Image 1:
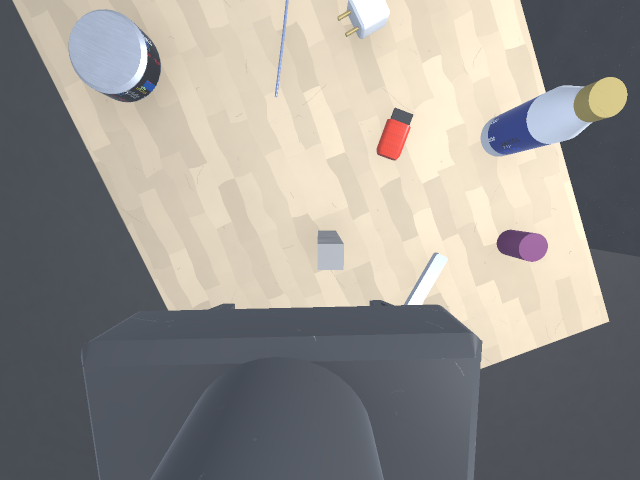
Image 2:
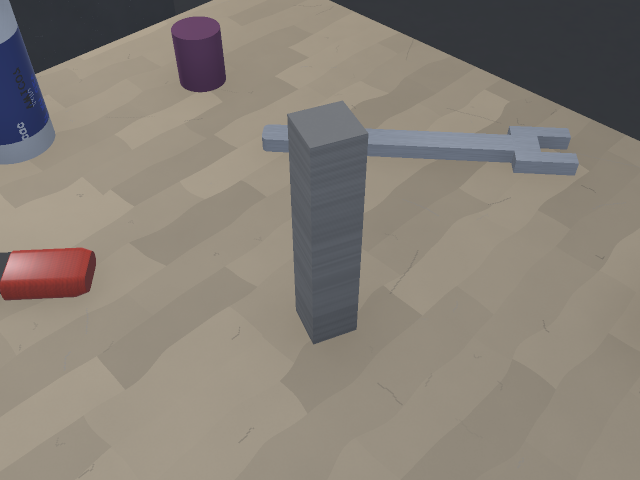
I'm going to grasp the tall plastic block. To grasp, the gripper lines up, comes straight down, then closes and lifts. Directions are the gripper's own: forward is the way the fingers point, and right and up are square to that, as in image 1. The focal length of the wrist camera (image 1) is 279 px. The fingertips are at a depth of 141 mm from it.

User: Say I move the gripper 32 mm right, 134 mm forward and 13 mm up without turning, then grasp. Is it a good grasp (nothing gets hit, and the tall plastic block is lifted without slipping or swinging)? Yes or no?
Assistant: Yes

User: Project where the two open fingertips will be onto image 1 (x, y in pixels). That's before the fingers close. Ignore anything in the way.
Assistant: (307, 242) and (377, 240)

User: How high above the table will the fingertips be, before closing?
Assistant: 90 mm

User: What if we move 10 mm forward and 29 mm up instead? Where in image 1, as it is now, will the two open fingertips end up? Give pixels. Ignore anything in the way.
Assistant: (237, 247) and (365, 244)

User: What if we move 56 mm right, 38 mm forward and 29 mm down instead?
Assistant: (340, 326) and (443, 324)
